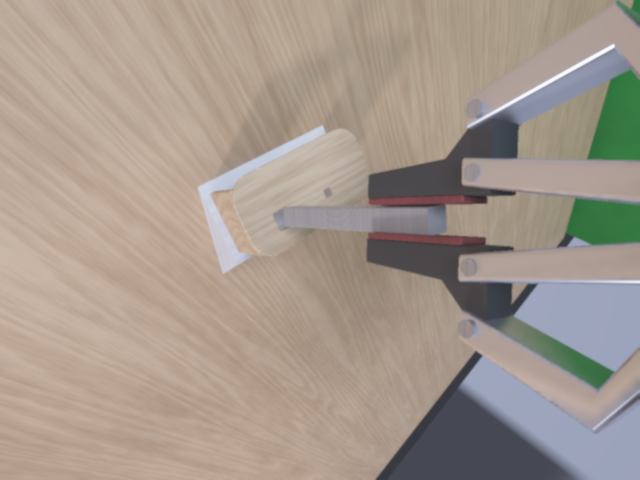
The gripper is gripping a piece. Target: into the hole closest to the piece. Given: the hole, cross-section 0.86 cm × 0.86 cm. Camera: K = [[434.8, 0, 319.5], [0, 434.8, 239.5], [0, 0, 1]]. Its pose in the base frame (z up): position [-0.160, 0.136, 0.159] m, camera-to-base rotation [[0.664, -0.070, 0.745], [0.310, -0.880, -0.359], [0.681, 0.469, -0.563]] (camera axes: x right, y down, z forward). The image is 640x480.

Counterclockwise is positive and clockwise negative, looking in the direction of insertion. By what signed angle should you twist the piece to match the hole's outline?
+21.6°

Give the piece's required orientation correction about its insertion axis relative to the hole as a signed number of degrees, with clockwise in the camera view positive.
-21.6°

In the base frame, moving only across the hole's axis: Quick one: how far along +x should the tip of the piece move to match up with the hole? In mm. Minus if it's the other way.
0.5

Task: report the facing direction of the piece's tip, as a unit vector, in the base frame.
[0.21, -0.42, -0.88]

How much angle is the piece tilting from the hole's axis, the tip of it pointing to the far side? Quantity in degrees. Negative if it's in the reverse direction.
-1.6

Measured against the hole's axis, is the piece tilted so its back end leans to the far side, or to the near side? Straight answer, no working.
far side

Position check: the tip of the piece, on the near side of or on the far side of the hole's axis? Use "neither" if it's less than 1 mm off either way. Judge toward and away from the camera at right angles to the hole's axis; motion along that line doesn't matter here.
neither

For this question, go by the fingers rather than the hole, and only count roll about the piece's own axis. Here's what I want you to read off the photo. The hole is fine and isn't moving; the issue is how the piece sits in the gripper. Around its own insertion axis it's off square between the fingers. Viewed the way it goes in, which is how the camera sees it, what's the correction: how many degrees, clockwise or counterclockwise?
6.7 degrees clockwise

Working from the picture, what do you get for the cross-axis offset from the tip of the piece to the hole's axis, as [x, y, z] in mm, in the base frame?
[0.5, -1.0, 0.6]

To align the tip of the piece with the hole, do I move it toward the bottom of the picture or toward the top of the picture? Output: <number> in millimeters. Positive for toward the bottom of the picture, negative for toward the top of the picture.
1.2

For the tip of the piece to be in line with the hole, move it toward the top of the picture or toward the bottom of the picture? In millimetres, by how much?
1.2 mm down

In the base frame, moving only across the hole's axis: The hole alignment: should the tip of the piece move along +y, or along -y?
-y

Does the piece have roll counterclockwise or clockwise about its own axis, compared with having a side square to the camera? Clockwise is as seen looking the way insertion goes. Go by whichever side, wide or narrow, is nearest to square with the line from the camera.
counterclockwise

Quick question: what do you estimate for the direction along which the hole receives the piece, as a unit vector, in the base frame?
[0.23, -0.43, -0.87]
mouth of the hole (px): x=284, y=218
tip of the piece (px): x=291, y=215
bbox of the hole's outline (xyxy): [272, 205, 295, 231]
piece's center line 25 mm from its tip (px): x=327, y=216
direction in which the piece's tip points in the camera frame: [-0.59, -0.06, 0.80]
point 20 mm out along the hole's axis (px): x=309, y=219
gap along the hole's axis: 7.3 mm
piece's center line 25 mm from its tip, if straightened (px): x=325, y=216
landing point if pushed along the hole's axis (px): x=283, y=215
